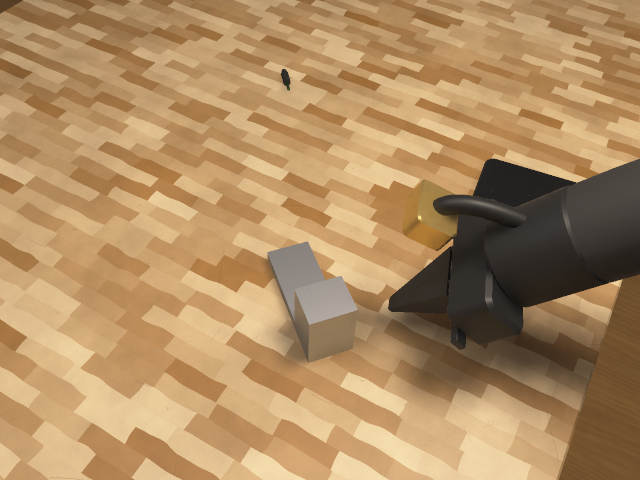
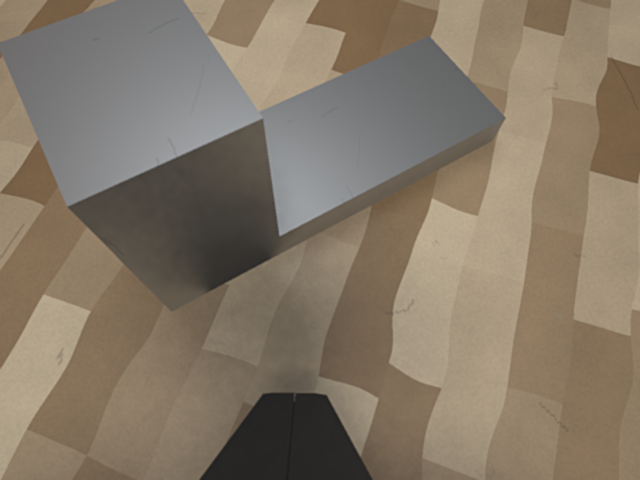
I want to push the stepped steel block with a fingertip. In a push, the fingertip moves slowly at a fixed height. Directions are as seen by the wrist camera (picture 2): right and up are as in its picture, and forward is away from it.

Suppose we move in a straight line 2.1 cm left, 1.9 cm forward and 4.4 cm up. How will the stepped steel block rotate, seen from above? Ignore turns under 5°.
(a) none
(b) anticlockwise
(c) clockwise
c

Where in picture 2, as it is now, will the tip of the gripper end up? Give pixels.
(216, 203)

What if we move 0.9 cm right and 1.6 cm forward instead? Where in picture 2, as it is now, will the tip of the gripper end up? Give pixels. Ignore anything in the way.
(334, 377)

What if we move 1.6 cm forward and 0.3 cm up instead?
(298, 364)
